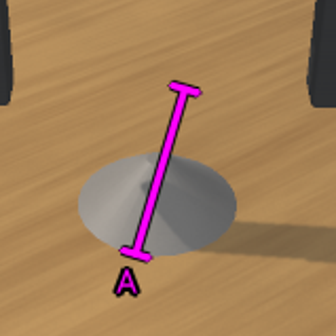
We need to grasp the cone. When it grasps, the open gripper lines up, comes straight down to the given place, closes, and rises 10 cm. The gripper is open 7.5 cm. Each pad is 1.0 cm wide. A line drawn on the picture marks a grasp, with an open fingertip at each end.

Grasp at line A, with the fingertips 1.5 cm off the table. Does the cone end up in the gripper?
No
